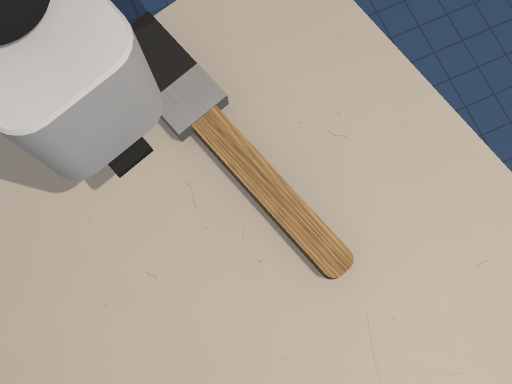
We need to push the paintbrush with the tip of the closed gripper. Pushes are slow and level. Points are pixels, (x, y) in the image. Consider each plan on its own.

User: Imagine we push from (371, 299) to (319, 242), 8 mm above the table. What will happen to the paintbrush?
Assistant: It slides along with almost no turn.

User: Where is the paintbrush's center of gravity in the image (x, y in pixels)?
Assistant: (213, 128)

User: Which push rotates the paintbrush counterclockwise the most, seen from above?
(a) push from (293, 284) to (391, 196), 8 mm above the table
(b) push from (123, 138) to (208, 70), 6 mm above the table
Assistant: (a)

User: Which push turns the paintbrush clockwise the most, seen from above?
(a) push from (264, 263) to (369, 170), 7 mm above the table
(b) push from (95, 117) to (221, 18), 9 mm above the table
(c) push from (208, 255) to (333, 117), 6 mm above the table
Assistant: (b)
